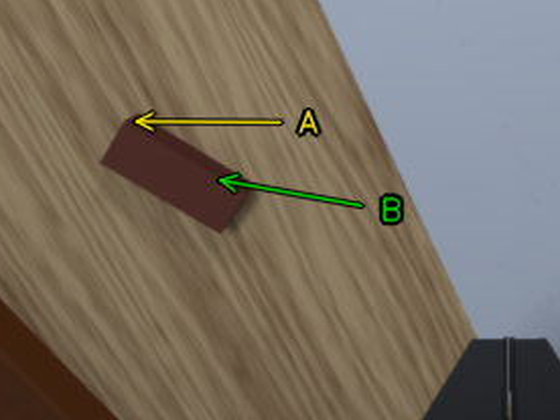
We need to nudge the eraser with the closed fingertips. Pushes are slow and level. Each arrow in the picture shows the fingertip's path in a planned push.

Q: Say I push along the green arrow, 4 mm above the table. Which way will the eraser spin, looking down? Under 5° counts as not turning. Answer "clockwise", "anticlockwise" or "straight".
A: straight
